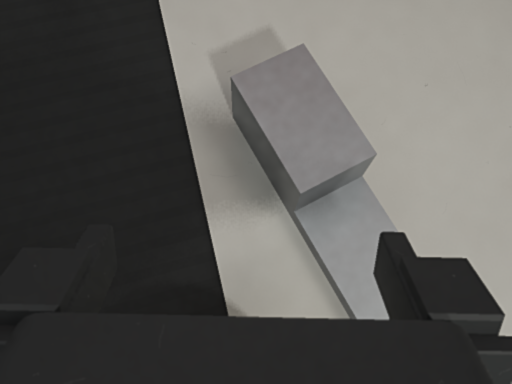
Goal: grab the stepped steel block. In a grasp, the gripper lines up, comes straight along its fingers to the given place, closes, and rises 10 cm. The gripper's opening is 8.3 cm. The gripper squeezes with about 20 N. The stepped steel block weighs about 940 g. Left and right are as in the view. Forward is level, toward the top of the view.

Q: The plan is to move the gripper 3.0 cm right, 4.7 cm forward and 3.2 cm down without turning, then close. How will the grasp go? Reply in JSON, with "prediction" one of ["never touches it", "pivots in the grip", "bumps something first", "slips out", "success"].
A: {"prediction": "slips out"}

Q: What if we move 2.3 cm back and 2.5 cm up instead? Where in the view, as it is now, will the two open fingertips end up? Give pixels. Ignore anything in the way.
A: (85, 311) and (405, 318)

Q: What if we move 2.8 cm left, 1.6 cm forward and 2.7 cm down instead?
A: (62, 218) and (280, 223)

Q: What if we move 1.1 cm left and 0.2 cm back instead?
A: (80, 250) and (340, 256)

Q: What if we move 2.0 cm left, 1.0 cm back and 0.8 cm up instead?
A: (40, 271) and (319, 278)

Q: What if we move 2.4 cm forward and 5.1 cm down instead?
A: (150, 214) and (340, 219)
